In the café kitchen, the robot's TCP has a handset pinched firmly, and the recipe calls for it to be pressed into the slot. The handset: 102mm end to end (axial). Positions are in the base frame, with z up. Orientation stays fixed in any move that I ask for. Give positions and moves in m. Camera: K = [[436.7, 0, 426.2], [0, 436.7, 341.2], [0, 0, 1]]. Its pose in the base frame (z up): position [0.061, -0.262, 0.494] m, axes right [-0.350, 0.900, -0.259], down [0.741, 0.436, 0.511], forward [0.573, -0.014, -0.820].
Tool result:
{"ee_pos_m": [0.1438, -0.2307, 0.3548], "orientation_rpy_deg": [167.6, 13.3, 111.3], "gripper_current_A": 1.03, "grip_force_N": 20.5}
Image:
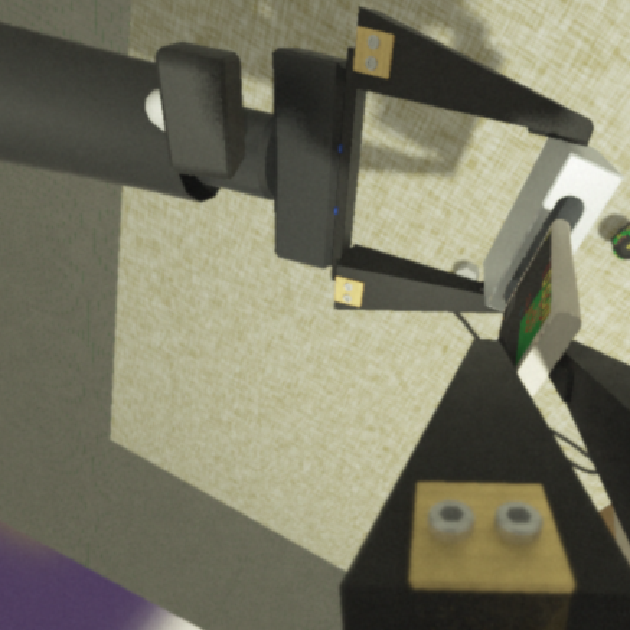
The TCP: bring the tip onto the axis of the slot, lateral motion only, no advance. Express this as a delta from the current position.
[-0.0086, -0.0006, 0.0001]
